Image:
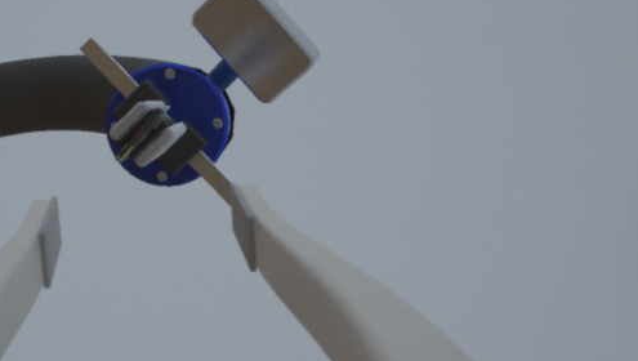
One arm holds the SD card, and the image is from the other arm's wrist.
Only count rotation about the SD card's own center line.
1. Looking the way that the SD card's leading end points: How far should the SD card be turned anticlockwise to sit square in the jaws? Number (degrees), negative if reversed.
6

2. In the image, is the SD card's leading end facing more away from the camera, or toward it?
Toward
